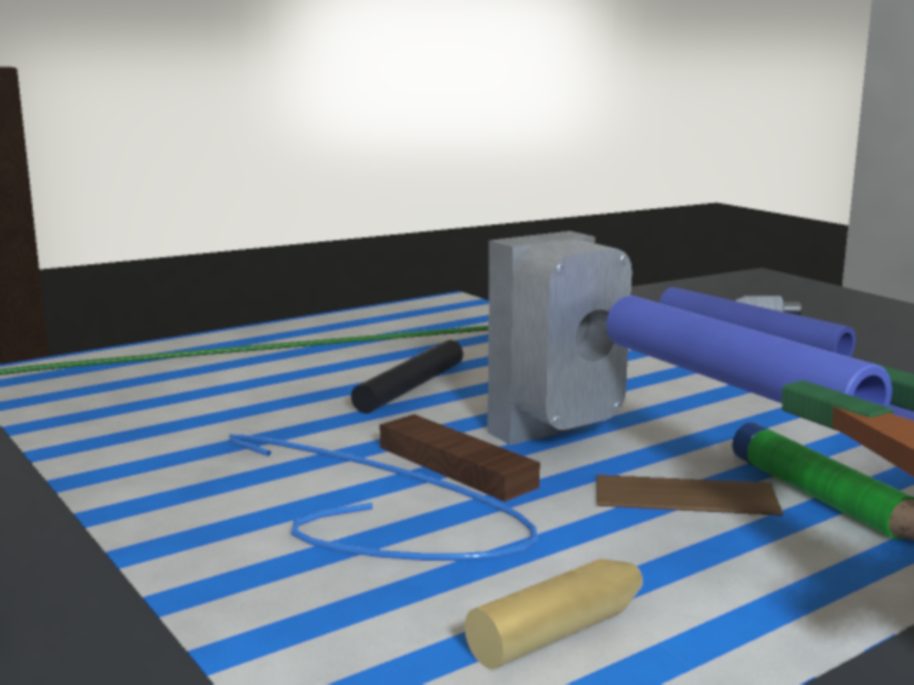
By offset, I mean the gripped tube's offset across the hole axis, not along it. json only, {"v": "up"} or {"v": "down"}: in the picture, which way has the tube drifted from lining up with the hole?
{"v": "up"}

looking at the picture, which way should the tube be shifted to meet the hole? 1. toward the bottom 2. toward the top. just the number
1

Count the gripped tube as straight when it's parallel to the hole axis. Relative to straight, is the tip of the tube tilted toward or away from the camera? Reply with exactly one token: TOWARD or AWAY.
AWAY

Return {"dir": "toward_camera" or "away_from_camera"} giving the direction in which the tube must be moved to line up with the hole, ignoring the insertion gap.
{"dir": "toward_camera"}

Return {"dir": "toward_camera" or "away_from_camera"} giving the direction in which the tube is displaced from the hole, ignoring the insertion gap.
{"dir": "away_from_camera"}
